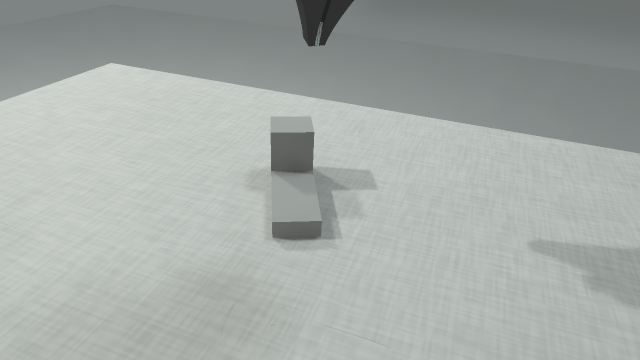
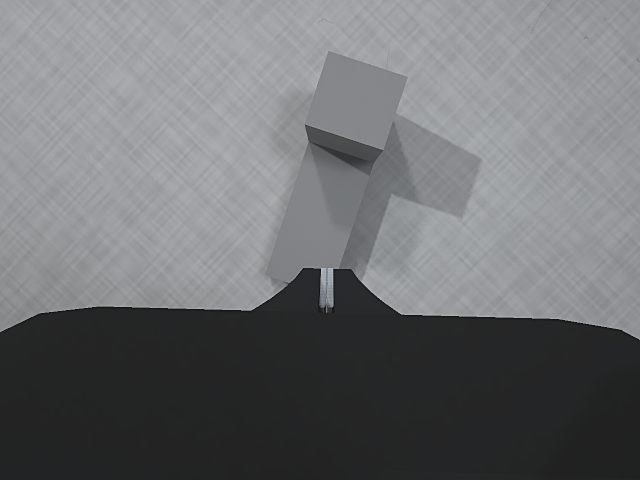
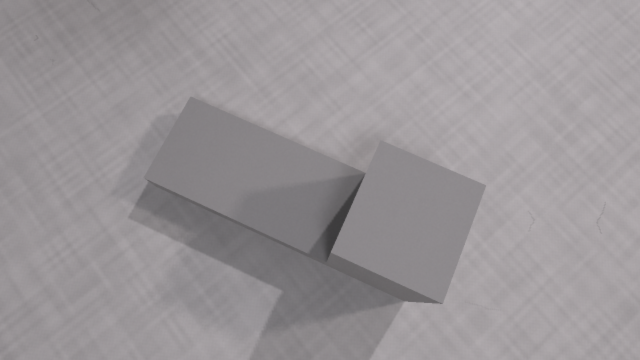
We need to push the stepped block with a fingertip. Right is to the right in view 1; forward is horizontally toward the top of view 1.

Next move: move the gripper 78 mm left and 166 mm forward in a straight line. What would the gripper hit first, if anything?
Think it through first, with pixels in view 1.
Path of the gripper's tip: [313, 42] to [242, 0]
Height above the table: 162 mm to 162 mm
Nothing is in the way.
Answer: Nothing
